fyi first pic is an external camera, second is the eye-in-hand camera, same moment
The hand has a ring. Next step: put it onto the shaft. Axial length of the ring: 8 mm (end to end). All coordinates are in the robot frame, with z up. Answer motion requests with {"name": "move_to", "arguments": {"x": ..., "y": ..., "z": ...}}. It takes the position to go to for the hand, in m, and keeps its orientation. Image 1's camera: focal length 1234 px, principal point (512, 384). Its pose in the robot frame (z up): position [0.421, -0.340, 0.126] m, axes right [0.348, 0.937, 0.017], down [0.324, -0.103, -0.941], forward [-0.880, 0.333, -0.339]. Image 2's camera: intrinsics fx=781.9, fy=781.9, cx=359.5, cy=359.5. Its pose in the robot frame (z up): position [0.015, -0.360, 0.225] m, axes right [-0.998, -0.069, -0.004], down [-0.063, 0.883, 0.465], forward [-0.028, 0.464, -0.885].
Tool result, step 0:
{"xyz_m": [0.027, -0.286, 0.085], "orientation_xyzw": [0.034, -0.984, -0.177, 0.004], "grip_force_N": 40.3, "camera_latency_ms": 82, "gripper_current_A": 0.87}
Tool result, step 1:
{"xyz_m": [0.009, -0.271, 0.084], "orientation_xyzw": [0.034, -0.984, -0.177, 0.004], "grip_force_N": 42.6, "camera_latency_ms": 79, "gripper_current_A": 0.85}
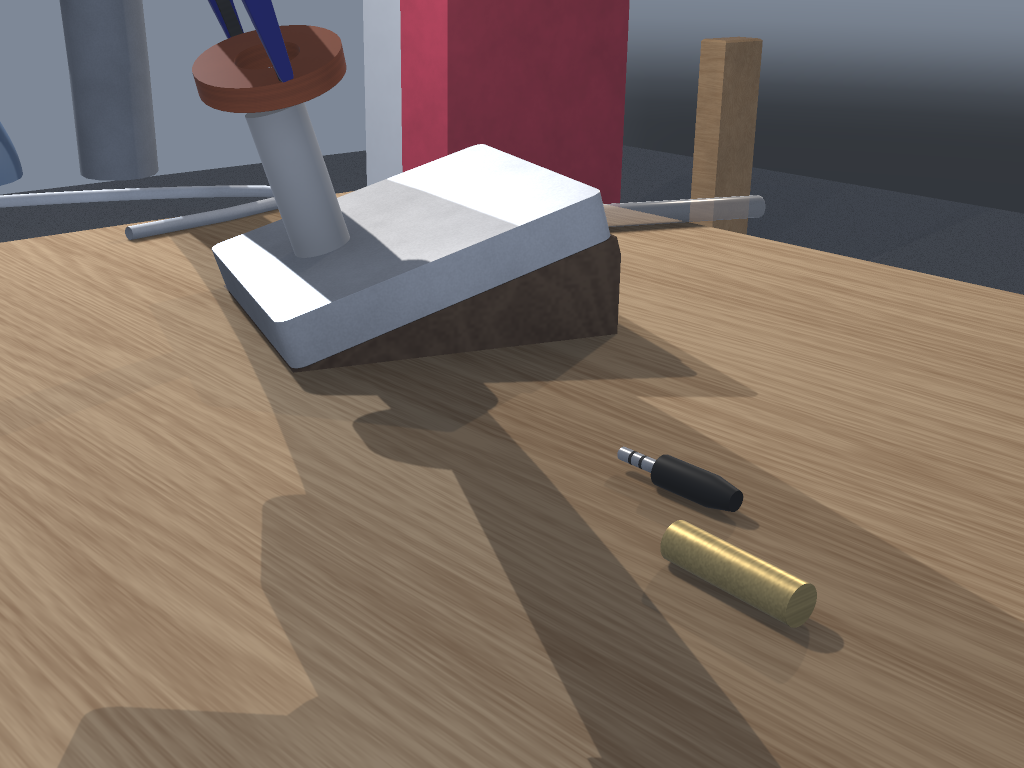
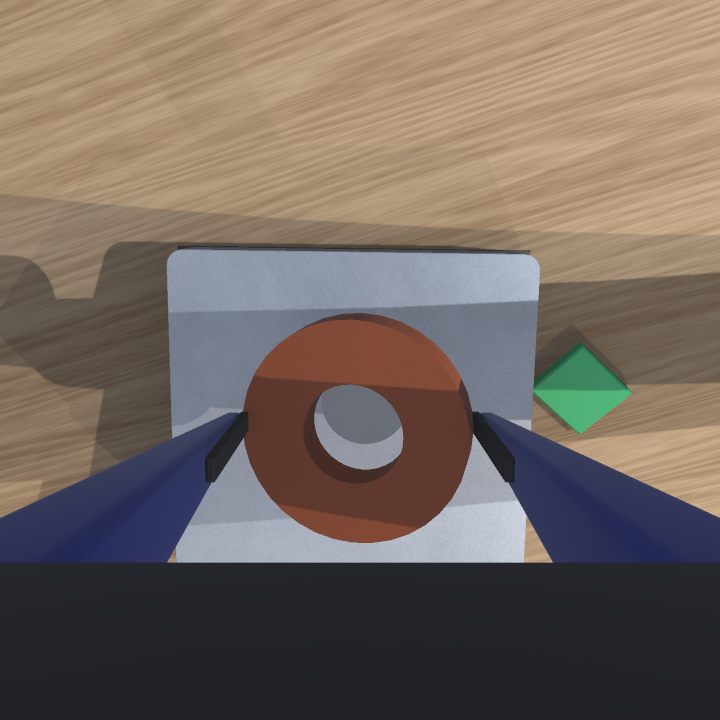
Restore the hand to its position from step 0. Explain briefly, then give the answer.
Now at [0.009, -0.271, 0.084]
Move by [0.018, -0.015, 0.001]
x: 0.009 + 0.018 = 0.027
y: -0.271 - 0.015 = -0.286
z: 0.084 + 0.001 = 0.085
Final answer: {"name": "move_to", "arguments": {"x": 0.027, "y": -0.286, "z": 0.085}}
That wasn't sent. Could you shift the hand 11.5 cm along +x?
{"name": "move_to", "arguments": {"x": 0.124, "y": -0.271, "z": 0.084}}
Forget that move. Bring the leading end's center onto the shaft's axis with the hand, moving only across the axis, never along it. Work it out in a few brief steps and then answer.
Now at [0.009, -0.271, 0.084]
Move by [-0.001, -0.003, -0.001]
x: 0.009 - 0.001 = 0.008
y: -0.271 - 0.003 = -0.274
z: 0.084 - 0.001 = 0.083
Final answer: {"name": "move_to", "arguments": {"x": 0.008, "y": -0.274, "z": 0.083}}
